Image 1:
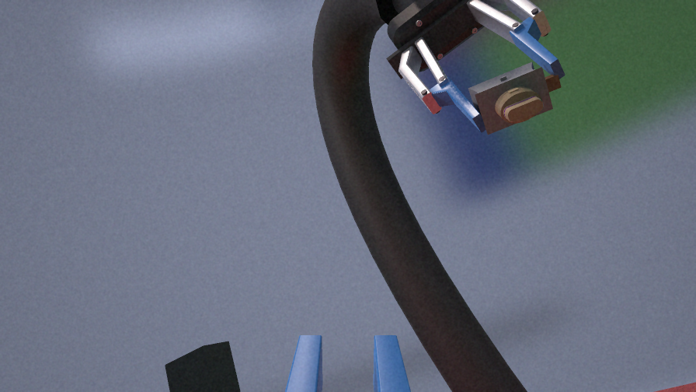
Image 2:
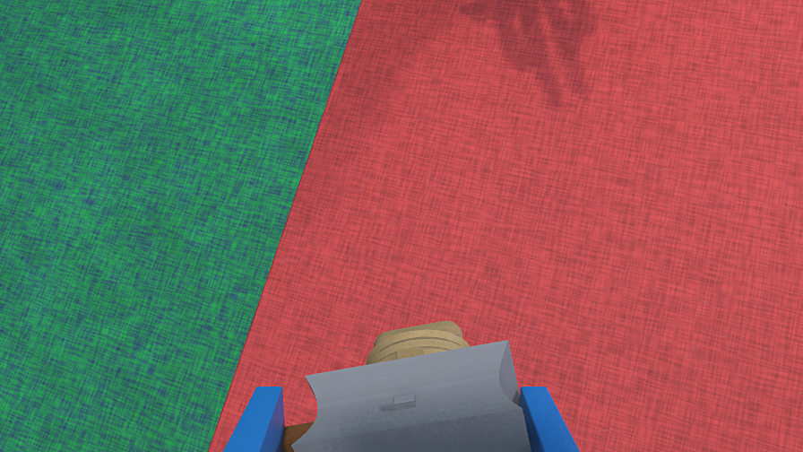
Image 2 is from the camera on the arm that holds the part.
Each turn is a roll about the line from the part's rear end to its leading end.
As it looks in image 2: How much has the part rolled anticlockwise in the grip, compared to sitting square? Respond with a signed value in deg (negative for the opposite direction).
14

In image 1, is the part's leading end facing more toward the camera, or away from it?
toward
